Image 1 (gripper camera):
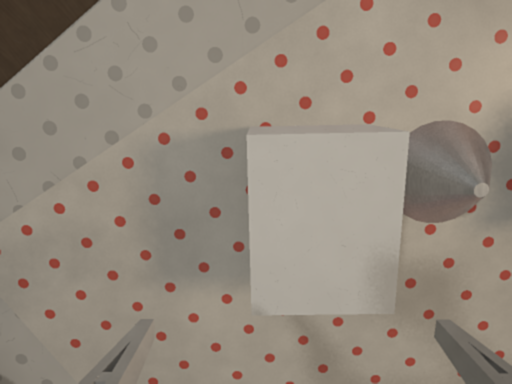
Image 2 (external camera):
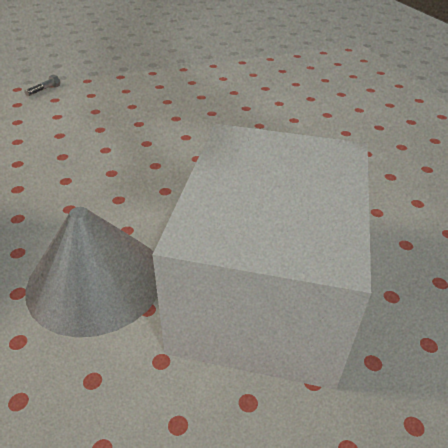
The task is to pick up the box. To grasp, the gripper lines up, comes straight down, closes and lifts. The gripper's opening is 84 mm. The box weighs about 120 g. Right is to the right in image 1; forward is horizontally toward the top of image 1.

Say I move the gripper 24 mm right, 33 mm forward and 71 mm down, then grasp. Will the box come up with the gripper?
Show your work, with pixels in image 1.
Open fingertips: [244, 173] and [421, 173]
Their height above the table: 69 mm
Way in: clear.
Between the pads: nothing. They close 4 mm short of it.
Answer: No.
